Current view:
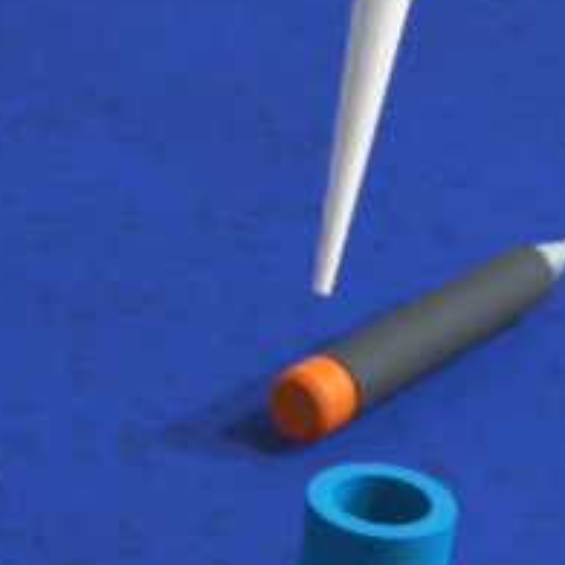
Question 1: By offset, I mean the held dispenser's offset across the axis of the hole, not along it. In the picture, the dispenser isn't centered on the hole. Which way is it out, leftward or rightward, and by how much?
Leftward, 7.5 mm

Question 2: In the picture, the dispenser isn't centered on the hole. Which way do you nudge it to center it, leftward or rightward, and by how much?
Rightward, 7.5 mm

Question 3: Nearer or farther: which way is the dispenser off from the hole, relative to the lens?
Farther

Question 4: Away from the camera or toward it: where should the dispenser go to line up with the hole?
Toward it

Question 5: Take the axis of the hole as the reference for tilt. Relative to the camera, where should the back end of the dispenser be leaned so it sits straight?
Toward the camera

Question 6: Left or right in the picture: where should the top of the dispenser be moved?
Left
